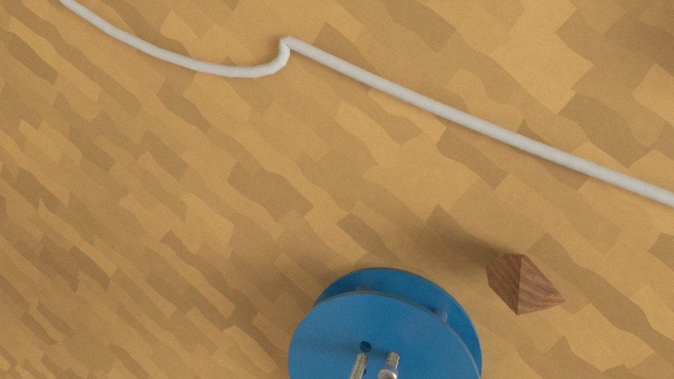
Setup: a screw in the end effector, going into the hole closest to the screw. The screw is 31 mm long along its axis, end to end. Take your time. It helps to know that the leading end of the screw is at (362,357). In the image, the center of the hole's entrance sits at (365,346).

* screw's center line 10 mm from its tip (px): (355,376)
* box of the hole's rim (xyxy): [359, 341, 371, 352]
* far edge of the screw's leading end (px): (361,361)
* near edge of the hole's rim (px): (367,341)
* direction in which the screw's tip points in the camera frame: [0.30, -0.26, 0.92]
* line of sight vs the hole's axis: 38°
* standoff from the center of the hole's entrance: 2.9 mm
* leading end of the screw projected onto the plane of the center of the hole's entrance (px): (364,352)
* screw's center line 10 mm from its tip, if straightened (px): (354,376)

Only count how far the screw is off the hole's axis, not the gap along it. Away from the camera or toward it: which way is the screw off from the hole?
away

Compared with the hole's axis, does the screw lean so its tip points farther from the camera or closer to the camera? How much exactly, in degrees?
1° farther
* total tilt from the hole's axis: 1°
